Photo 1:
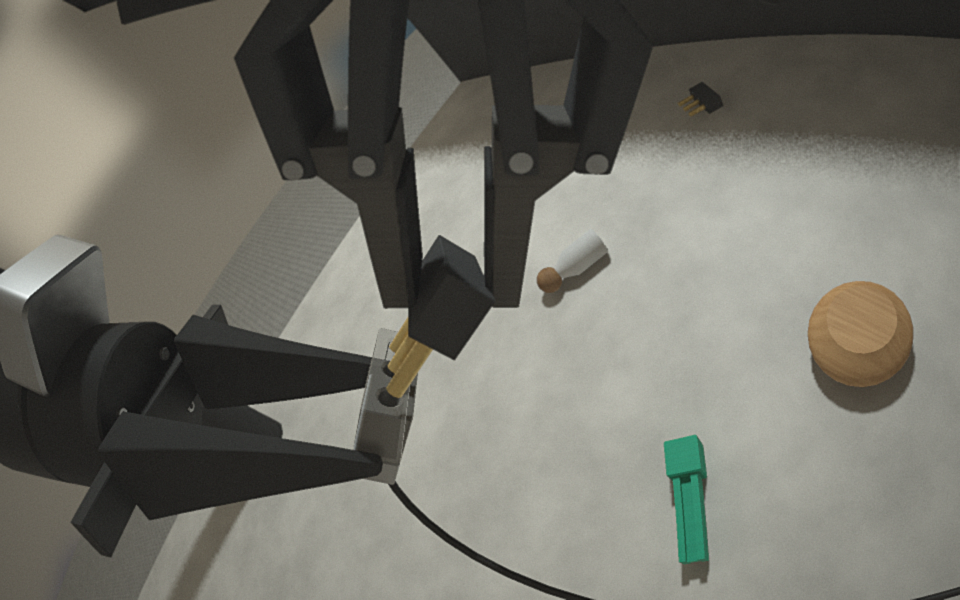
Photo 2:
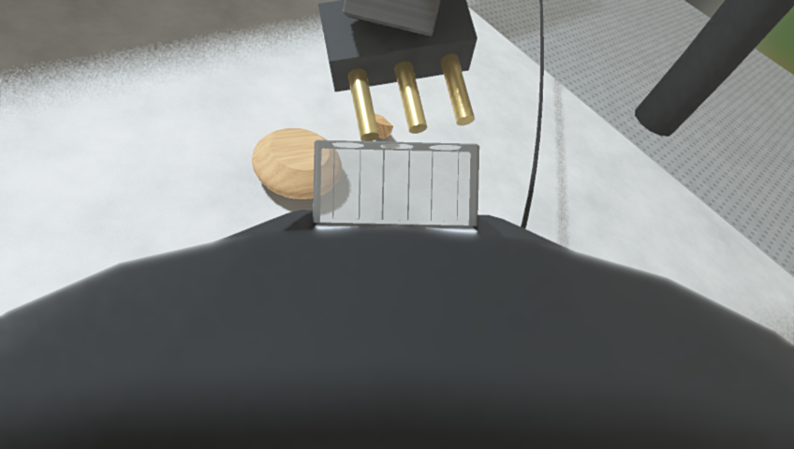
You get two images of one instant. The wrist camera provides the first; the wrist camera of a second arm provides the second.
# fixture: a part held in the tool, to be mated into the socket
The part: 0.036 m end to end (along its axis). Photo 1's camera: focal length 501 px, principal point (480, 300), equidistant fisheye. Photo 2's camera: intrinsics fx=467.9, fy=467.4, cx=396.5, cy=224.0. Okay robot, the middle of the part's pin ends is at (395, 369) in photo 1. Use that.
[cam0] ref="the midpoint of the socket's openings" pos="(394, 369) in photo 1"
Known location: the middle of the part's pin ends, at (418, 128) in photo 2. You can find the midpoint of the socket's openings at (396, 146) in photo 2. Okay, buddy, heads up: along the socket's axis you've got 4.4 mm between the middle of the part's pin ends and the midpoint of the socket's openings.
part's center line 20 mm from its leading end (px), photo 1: (431, 312)
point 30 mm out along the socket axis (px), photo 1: (415, 283)
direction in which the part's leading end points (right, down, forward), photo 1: [-0.55, 0.80, 0.23]
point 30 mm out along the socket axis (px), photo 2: (399, 23)
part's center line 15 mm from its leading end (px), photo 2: (405, 77)
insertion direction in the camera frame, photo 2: [-0.02, 1.00, 0.01]
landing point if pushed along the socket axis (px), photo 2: (417, 146)
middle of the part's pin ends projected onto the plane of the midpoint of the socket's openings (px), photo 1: (392, 380)

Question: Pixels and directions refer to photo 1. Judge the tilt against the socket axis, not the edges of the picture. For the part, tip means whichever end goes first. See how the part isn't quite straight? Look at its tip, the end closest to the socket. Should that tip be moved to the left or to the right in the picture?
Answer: Right

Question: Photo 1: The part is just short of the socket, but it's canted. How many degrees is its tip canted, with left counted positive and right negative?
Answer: +17°

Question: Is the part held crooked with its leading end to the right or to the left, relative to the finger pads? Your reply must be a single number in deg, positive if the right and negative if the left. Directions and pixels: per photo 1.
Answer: -33

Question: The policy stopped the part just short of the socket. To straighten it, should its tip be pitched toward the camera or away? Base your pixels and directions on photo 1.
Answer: Its tip should be pitched away from the camera.

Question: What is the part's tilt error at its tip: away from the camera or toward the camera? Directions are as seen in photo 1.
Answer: The tip is off by 13° toward the camera.

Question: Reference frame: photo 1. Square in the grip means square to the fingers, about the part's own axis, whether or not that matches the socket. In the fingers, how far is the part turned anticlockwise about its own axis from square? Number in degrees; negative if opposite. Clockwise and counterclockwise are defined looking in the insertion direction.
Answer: 9

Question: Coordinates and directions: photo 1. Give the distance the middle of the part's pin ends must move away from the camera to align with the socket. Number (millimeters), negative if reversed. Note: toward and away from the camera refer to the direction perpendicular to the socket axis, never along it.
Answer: 5.1

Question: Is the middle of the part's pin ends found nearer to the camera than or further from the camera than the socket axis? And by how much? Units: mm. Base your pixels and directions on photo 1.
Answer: 5.1 mm nearer

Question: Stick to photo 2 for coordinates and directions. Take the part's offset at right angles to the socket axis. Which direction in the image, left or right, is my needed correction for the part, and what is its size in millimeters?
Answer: Left, 5.1 mm

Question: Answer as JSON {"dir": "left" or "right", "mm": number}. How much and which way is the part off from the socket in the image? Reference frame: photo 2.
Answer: {"dir": "right", "mm": 5.1}
